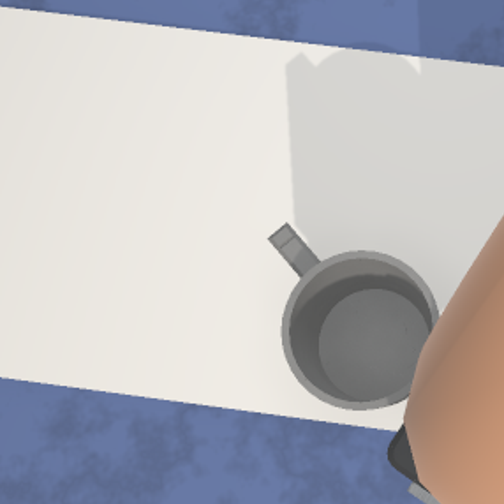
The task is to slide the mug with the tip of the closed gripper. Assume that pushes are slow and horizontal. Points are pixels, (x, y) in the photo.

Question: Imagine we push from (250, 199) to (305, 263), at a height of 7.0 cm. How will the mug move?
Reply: It slides along with almost no turn.
